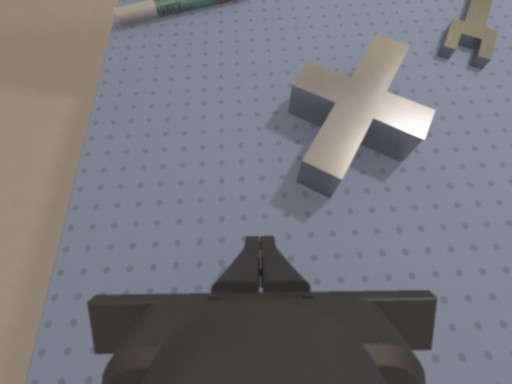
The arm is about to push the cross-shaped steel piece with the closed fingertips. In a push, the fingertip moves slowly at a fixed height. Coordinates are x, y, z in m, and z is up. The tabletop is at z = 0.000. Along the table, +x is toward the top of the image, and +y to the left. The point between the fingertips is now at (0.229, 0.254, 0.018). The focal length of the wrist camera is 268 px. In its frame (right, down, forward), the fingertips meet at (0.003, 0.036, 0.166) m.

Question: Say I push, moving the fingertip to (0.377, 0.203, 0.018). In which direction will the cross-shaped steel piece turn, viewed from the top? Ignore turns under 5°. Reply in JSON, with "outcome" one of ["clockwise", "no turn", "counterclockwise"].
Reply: {"outcome": "clockwise"}

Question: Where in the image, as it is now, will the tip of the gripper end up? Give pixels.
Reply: (320, 72)

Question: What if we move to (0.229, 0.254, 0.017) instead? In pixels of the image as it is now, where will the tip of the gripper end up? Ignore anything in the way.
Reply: (260, 250)
